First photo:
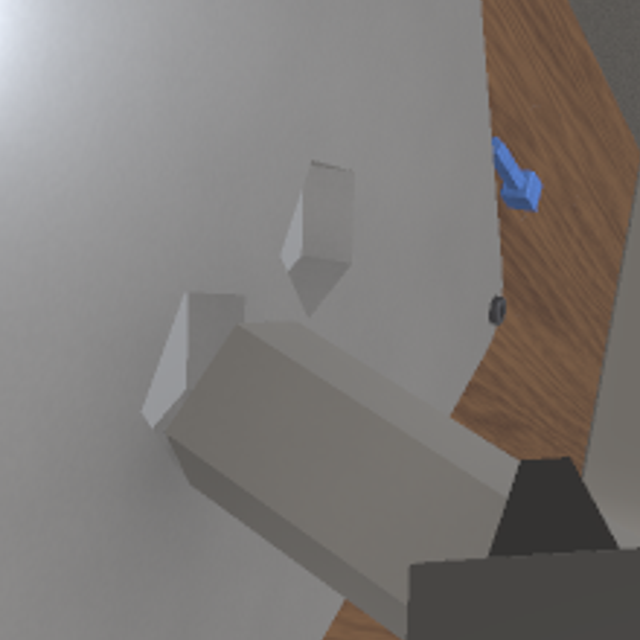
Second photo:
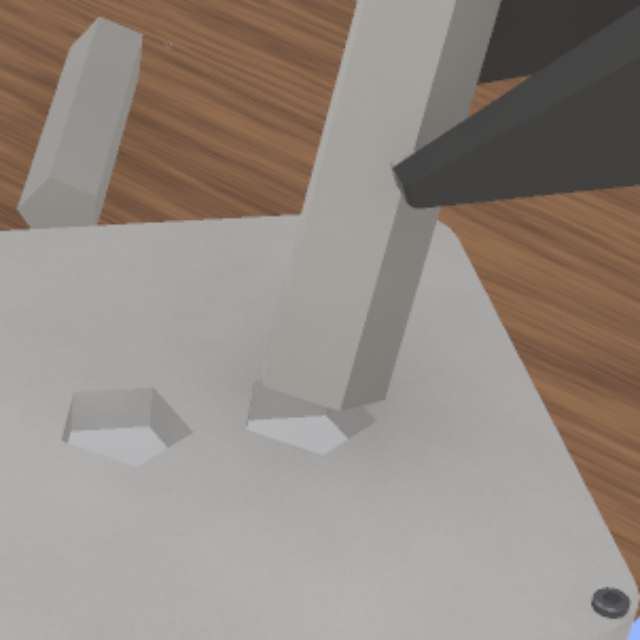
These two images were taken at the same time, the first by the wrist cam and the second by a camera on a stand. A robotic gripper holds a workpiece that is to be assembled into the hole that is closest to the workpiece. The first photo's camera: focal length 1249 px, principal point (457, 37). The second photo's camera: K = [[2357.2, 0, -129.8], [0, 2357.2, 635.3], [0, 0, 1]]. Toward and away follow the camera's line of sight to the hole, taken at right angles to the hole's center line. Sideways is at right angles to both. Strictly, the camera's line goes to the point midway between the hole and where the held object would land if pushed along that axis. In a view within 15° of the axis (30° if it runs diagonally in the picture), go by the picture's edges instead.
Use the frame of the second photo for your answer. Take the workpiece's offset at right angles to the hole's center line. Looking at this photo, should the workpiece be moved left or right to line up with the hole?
It should be moved left.

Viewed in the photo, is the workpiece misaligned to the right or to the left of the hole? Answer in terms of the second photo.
Right

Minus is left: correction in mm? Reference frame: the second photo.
-1 mm

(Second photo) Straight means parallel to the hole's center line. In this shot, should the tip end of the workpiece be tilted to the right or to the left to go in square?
It should be tilted to the right.

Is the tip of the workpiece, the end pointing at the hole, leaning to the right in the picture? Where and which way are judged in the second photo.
No

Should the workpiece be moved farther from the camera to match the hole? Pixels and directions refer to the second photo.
No

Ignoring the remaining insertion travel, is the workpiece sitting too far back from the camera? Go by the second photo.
Yes.

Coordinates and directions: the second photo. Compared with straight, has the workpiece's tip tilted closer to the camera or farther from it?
Closer to the camera.
